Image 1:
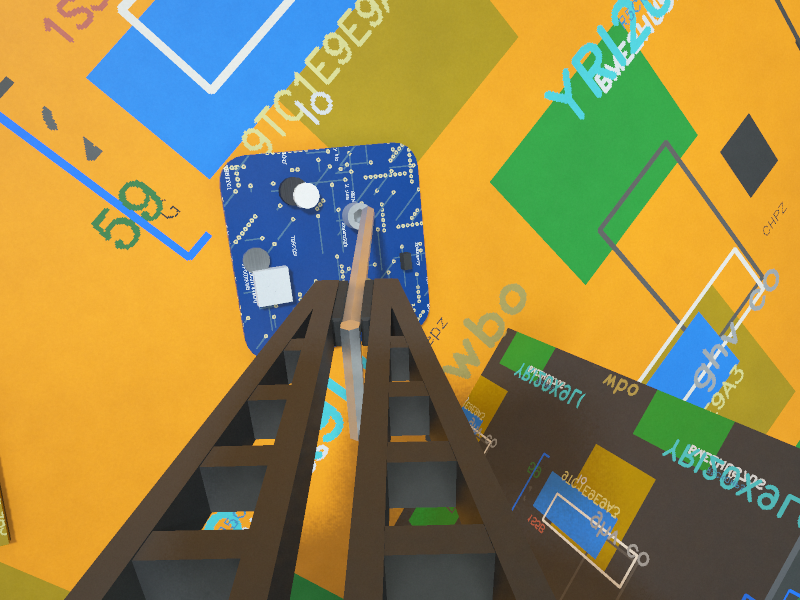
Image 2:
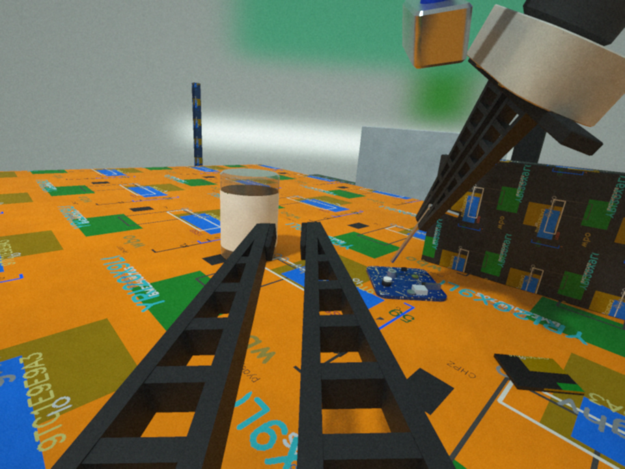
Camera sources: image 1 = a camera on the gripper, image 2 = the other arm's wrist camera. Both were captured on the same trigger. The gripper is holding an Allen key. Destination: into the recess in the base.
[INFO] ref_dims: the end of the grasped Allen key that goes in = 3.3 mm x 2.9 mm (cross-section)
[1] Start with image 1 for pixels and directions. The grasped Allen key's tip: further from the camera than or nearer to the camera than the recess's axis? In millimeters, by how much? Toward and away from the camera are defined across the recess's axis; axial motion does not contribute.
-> 0.9 mm nearer

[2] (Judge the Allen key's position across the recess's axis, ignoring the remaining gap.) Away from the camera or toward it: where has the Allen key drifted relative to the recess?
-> Toward it

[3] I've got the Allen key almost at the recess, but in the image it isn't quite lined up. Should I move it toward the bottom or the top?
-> bottom

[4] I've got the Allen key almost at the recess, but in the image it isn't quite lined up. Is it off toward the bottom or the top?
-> top

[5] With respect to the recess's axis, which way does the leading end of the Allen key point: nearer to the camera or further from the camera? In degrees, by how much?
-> 19° further

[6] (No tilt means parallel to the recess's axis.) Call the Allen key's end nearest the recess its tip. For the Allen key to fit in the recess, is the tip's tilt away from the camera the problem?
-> Yes

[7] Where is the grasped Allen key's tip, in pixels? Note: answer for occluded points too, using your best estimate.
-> [368, 212]

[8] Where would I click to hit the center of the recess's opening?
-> [360, 216]

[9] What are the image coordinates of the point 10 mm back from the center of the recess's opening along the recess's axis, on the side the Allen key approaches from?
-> [373, 218]

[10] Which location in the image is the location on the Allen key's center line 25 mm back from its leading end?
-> [362, 252]

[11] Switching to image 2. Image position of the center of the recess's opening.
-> [392, 270]

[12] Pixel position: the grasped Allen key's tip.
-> [392, 261]

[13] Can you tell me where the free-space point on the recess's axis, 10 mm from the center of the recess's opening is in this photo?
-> [394, 259]

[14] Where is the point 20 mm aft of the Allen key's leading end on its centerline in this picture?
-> [404, 244]

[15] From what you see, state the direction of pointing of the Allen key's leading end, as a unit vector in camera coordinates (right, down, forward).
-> [-0.32, 0.70, 0.63]

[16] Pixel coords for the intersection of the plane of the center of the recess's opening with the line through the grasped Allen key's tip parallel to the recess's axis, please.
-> [390, 270]

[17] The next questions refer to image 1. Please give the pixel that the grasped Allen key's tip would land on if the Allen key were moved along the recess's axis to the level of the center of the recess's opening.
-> [357, 210]
